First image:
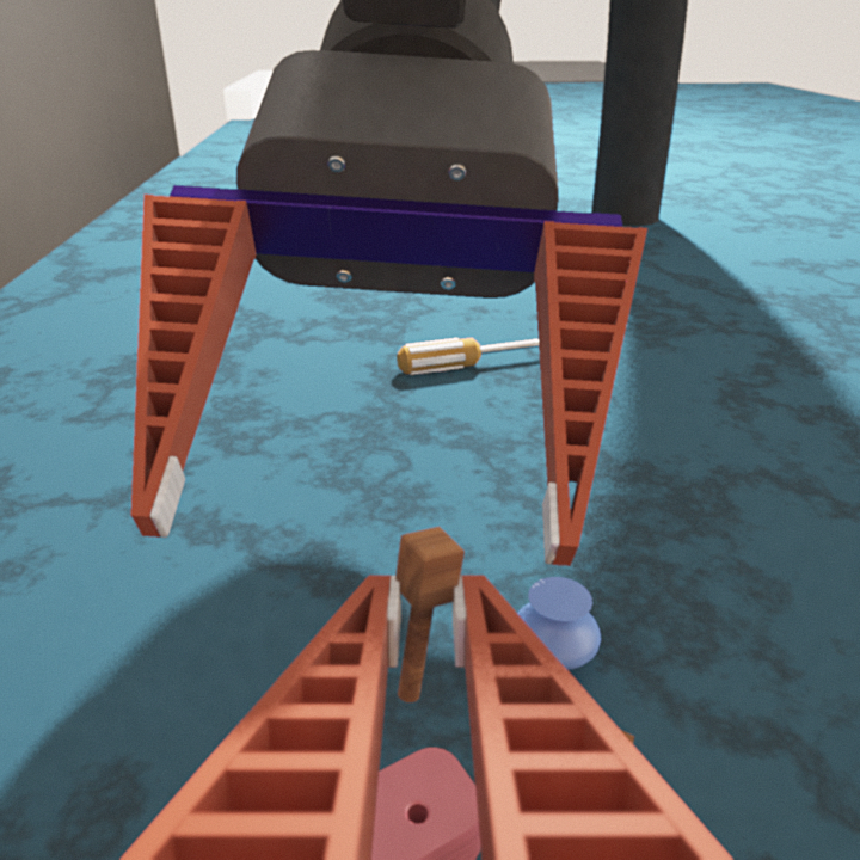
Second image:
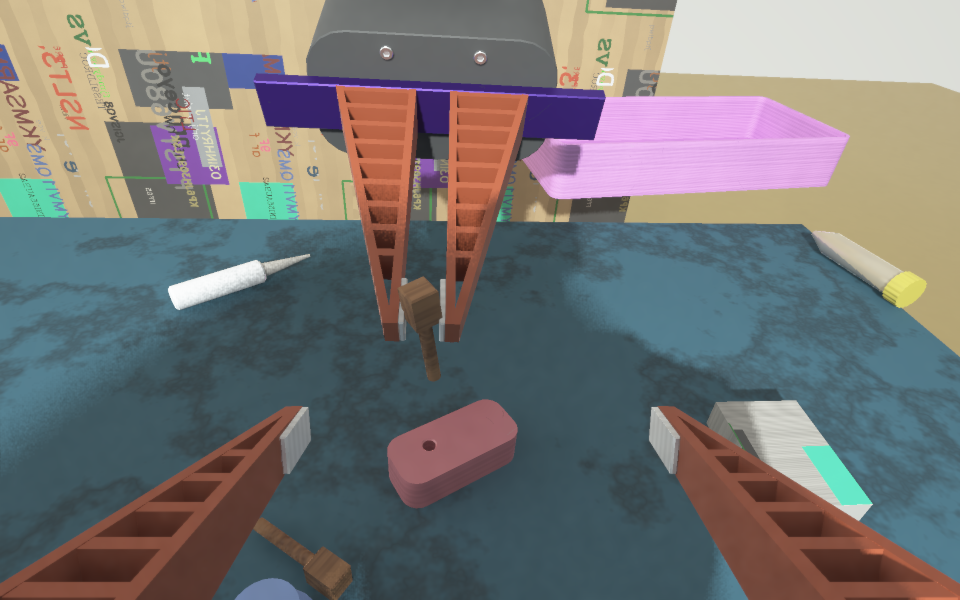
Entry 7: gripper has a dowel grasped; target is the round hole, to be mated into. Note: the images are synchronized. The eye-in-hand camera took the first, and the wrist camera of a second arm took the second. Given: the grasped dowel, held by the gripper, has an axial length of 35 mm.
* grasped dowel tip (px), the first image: (408, 694)
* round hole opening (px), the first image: (417, 812)
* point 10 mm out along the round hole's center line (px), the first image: (417, 782)
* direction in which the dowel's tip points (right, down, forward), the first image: [-0.13, 0.90, 0.42]
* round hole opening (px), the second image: (429, 444)
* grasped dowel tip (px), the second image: (434, 376)
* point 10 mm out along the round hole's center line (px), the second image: (429, 425)
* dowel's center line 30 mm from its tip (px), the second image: (420, 302)
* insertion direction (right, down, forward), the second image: [-0.06, 0.81, 0.59]
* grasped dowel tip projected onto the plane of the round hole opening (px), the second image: (433, 449)
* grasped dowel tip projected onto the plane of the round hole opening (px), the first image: (410, 804)
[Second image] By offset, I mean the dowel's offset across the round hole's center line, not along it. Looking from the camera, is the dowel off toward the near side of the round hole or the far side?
Near side
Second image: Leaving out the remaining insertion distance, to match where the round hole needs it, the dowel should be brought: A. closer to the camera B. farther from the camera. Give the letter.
B
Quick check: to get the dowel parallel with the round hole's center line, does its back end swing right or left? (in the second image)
right
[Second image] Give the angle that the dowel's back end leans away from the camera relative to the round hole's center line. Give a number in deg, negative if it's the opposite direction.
-5
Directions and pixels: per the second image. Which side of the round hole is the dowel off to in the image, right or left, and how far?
Right, 1.5 mm
